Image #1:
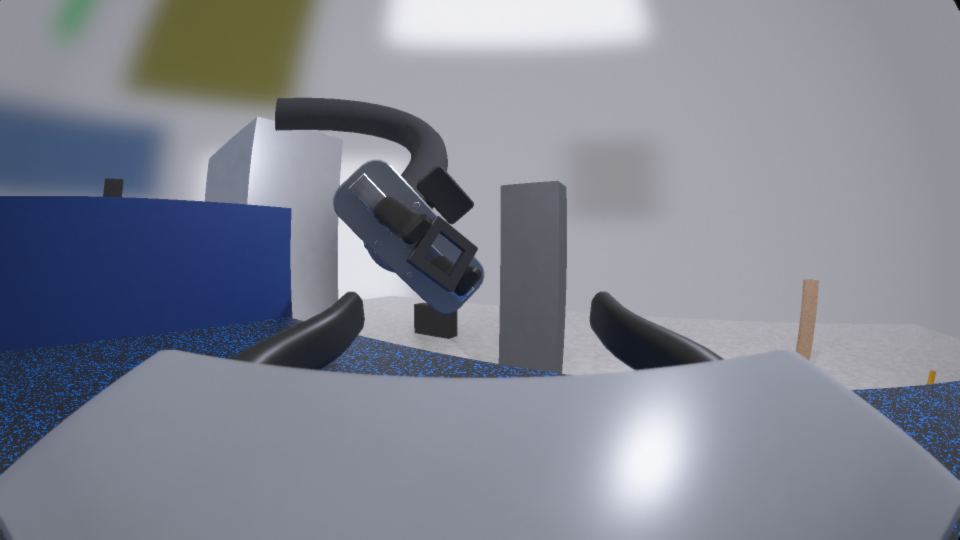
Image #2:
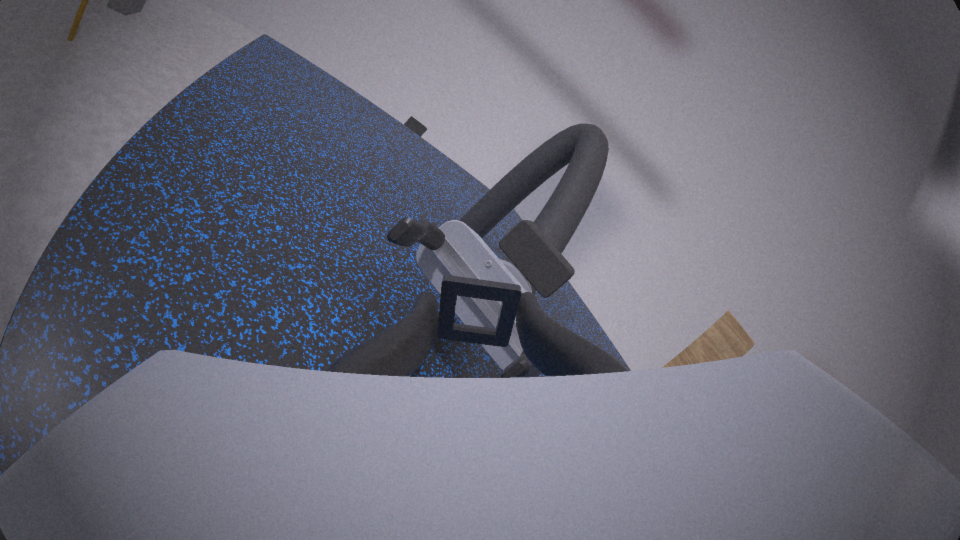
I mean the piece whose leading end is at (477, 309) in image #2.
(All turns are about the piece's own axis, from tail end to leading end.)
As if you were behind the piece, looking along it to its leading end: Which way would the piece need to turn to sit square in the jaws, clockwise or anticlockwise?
anticlockwise
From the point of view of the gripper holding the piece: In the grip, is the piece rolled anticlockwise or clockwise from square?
clockwise
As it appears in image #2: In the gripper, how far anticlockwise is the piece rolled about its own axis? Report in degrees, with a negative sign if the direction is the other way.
-7
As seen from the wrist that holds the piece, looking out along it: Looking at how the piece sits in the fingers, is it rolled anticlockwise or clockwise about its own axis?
clockwise
